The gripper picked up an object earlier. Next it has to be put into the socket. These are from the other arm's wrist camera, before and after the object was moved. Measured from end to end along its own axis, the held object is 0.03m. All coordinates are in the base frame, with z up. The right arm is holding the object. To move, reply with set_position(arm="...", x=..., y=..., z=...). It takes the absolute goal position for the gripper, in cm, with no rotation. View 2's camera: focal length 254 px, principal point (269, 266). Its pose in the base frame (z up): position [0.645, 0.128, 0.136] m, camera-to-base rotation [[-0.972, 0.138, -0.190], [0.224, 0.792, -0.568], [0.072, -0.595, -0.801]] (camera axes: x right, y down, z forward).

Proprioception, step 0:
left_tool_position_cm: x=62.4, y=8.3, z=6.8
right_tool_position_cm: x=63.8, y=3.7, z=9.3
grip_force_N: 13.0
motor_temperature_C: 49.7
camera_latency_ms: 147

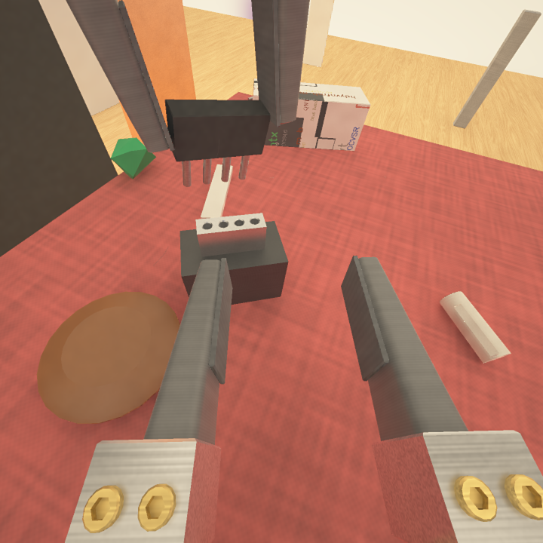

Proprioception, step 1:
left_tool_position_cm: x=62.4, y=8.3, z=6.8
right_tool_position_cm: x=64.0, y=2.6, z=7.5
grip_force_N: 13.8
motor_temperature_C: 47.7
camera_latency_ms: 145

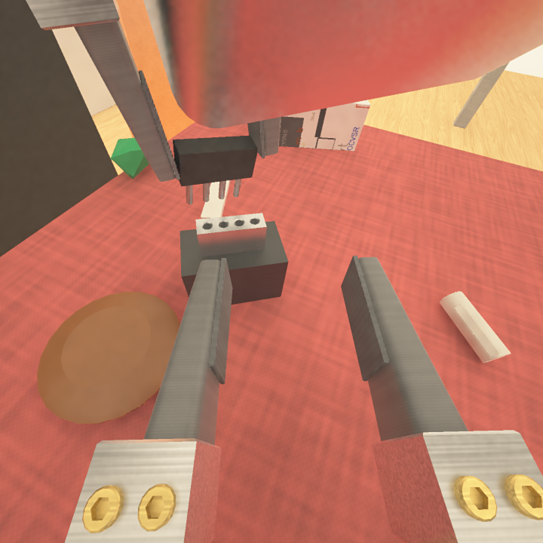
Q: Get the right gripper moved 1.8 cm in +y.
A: set_position(arm="right", x=64.0, y=4.4, z=7.5)
